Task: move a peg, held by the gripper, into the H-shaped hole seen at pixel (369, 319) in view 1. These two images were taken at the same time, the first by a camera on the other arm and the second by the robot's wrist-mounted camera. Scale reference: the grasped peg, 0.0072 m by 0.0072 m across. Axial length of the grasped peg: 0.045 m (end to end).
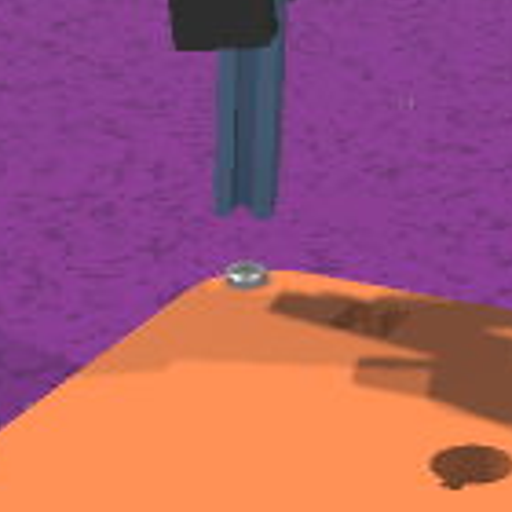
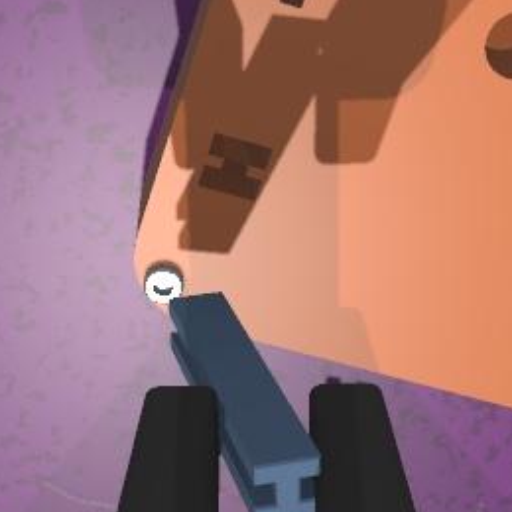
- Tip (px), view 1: (246, 202)
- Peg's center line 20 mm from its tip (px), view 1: (251, 66)
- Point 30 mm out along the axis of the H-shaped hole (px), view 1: (367, 89)
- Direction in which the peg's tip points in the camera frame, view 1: [-0.01, 0.75, 0.66]
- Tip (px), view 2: (195, 319)
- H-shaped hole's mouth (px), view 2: (235, 167)
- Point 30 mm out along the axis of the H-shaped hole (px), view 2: (238, 272)
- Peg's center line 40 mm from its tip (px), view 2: (276, 468)
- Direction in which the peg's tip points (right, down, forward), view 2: [-0.25, -0.32, 0.91]
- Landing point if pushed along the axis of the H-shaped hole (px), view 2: (196, 273)
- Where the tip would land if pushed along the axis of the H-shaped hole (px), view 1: (249, 295)
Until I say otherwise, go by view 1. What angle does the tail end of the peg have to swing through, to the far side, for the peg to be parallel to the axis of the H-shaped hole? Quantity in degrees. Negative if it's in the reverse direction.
14
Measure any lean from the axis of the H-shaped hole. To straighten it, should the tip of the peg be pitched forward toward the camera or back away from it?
The tip should be pitched forward toward the camera.
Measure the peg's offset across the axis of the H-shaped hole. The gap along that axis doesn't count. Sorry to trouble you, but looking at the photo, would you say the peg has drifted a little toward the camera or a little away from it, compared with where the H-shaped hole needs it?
away
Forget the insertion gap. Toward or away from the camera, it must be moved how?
Toward the camera
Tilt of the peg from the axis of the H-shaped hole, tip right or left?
Left
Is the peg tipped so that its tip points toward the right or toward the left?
Its tip points toward the left.
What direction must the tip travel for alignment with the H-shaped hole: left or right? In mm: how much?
Right, 15.0 mm
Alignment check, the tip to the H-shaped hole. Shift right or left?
Right
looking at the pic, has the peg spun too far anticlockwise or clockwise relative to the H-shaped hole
anticlockwise
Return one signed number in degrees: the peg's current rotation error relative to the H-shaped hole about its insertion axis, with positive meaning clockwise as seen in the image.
-19
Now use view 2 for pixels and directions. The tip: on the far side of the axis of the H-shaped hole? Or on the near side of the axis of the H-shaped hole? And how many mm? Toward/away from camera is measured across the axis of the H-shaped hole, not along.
Far side, 16.3 mm
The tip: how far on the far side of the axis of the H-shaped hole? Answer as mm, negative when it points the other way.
16.3
